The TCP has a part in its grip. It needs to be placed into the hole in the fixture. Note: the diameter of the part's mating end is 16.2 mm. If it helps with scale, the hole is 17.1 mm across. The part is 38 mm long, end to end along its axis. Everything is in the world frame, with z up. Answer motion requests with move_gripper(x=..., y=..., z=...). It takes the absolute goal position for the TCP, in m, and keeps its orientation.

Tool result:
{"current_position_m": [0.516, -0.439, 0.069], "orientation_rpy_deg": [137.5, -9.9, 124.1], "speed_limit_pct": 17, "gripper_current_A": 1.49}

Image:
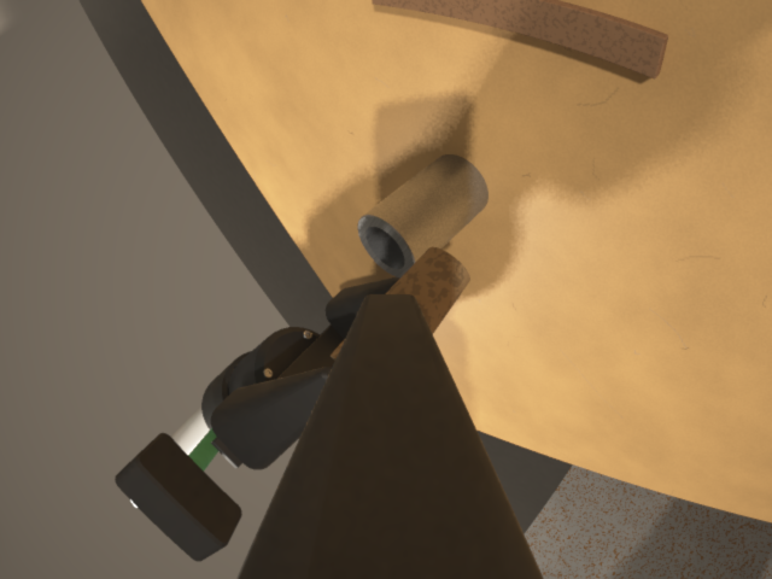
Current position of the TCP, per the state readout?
[0.516, -0.439, 0.069]
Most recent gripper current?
1.49 A
